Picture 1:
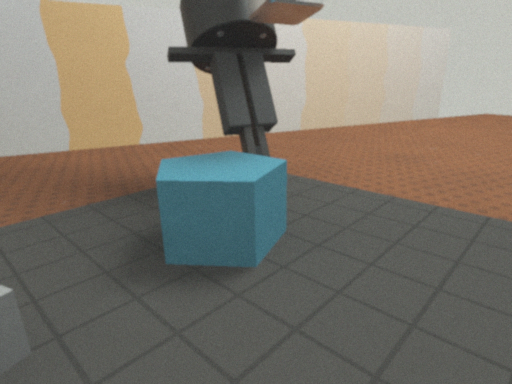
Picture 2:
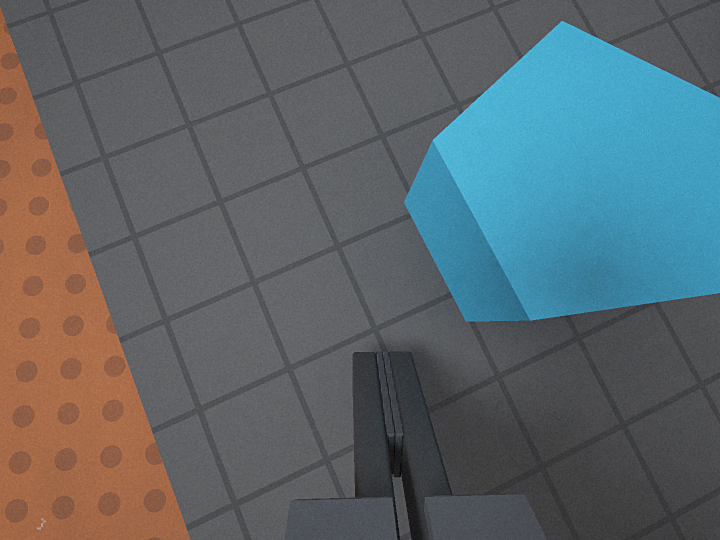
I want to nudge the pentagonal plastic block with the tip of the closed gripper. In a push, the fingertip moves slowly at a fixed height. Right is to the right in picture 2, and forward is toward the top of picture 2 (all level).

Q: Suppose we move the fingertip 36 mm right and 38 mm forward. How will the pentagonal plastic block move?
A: It slides along with almost no turn.

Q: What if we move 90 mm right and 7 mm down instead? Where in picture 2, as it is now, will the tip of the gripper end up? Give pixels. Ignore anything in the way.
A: (657, 365)
